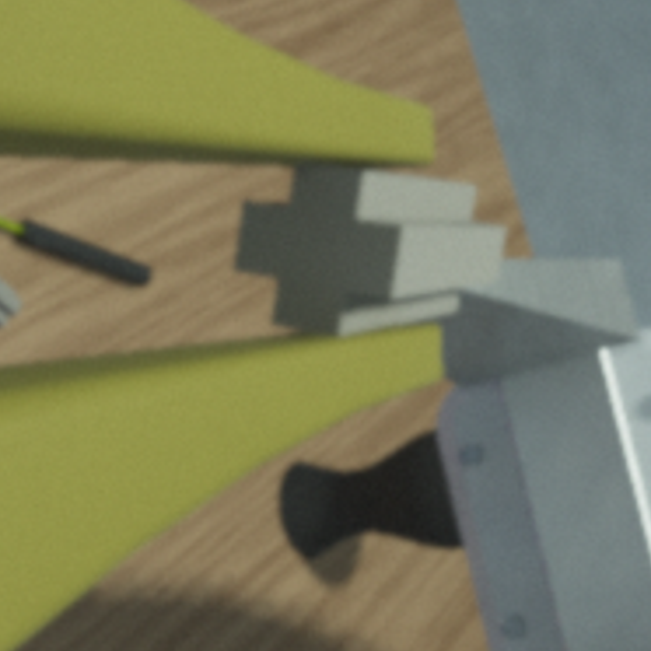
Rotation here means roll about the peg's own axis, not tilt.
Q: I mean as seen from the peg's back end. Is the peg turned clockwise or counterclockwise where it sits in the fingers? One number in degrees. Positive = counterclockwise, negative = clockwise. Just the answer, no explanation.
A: -11
